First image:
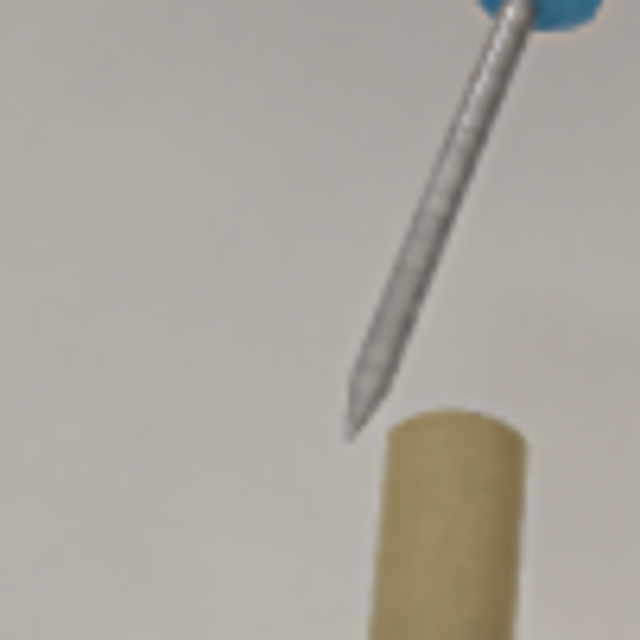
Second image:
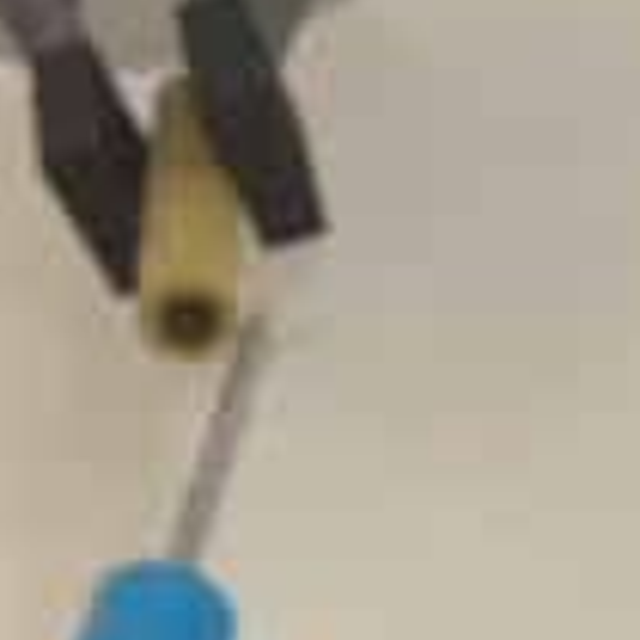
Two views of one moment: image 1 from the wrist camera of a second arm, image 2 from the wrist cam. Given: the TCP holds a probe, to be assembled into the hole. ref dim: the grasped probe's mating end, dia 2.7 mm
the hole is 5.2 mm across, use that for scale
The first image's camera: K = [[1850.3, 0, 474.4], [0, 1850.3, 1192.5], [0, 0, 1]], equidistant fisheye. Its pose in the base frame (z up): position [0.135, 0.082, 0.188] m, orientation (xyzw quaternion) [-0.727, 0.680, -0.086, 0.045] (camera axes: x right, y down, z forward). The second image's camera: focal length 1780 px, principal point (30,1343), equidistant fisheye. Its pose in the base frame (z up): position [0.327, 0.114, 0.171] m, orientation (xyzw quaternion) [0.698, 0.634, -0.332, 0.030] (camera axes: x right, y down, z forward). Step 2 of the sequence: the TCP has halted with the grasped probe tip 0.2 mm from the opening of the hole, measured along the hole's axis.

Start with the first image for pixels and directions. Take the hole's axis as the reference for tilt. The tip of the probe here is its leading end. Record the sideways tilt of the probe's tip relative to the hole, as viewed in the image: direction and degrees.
Left, 13°
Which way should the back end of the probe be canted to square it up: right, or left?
It should be canted left.
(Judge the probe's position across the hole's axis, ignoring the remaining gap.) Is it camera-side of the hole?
No.
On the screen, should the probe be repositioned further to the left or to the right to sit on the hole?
It should be repositioned further to the right.
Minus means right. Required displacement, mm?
-6.4 mm
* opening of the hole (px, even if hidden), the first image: (457,440)
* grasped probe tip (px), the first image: (348,440)
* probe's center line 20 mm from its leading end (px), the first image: (446,189)
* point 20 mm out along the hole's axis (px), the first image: (480,172)
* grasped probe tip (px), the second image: (267,307)
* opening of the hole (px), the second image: (188,321)
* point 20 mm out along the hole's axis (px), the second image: (185,439)
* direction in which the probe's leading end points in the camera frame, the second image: [0.26, -0.89, 0.38]
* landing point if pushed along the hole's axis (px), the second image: (267,306)
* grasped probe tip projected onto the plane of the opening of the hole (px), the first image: (348,443)
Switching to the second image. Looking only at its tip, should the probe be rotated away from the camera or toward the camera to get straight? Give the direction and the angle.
Away from the camera, 6°
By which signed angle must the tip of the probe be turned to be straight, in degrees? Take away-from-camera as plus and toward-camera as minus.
+6°
